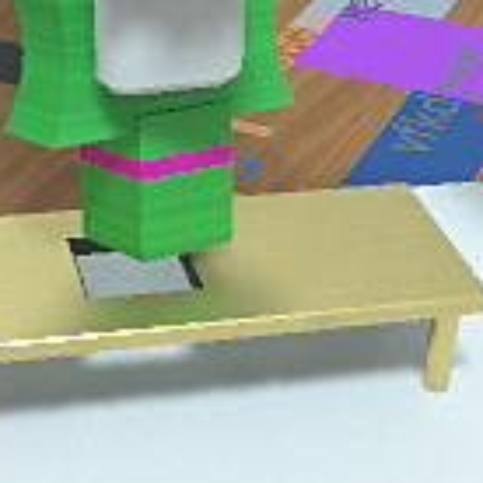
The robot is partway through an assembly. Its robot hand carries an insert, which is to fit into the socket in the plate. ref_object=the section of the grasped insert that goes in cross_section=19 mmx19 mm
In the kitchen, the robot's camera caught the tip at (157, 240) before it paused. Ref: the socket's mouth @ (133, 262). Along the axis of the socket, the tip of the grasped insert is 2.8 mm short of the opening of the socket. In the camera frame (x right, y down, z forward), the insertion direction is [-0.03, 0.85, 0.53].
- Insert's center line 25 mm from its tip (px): (153, 100)
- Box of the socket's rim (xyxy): [69, 230, 200, 297]
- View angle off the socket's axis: 59°
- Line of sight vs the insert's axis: 72°
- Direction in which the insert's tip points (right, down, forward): [0.03, 0.95, 0.32]
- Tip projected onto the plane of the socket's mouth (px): (156, 254)
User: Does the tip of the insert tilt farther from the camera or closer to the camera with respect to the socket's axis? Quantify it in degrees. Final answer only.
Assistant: Closer, 13°
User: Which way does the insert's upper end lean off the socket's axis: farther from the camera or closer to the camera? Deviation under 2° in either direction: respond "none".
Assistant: Farther
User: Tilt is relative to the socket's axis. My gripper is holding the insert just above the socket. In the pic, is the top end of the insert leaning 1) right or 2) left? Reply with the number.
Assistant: 2
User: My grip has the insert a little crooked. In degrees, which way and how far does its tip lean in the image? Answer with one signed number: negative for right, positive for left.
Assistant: -3°
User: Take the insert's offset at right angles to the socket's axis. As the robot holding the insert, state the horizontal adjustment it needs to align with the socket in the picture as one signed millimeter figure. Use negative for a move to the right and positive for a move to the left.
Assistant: +4 mm
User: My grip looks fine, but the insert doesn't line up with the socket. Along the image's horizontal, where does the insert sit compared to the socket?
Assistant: To the right of it.
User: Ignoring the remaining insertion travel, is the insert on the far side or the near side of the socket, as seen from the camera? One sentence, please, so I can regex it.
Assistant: It is on the far side.
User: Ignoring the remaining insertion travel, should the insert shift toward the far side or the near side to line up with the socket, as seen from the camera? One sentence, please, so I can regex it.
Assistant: It should shift toward the near side.
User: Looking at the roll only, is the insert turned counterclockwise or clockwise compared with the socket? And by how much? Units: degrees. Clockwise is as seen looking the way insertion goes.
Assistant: Counterclockwise, 22°
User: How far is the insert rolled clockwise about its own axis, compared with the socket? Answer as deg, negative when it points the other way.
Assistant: -22
